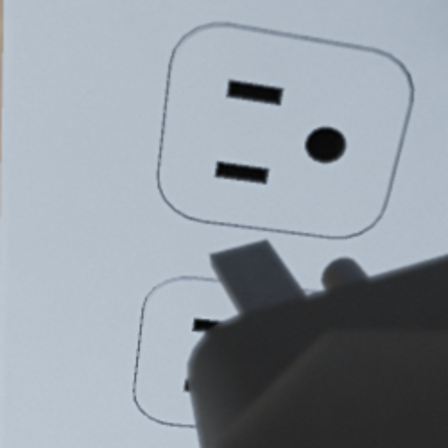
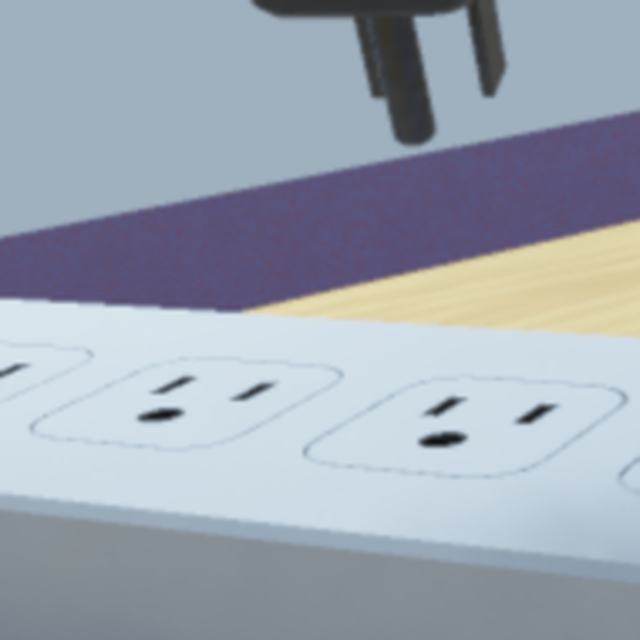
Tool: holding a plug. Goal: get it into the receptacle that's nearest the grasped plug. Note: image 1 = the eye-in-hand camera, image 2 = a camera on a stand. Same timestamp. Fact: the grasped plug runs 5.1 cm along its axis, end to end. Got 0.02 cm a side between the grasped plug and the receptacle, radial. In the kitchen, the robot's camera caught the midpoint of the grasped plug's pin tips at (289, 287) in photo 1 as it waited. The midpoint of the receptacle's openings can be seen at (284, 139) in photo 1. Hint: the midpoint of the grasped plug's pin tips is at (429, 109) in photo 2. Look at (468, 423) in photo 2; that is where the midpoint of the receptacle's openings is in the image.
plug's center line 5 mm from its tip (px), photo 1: (305, 310)
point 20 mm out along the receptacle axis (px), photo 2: (446, 254)
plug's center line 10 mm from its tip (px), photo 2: (411, 22)
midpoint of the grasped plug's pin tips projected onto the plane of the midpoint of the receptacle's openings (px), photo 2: (468, 423)
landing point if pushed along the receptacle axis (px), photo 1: (284, 139)
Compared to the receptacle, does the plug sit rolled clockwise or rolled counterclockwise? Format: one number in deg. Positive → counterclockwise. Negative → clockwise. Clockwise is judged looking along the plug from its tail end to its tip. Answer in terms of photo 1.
+14
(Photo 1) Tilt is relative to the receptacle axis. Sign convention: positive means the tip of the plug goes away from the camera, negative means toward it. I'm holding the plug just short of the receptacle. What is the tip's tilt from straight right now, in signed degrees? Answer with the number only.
3
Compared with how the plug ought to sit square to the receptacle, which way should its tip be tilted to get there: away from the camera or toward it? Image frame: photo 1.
Toward it
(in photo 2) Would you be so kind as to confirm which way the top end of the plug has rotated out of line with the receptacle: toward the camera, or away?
Toward
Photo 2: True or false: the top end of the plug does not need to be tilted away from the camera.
False
